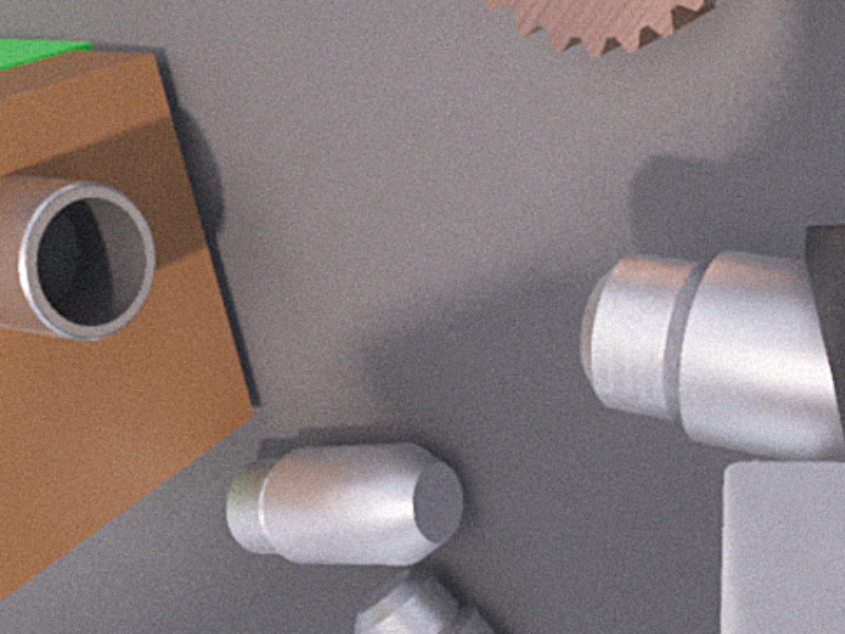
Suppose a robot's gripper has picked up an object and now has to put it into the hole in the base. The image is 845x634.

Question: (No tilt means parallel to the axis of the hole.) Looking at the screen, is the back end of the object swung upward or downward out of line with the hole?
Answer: downward
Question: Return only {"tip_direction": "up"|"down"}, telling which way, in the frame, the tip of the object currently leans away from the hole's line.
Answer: {"tip_direction": "up"}
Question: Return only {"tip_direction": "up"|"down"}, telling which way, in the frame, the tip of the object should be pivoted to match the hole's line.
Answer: {"tip_direction": "down"}
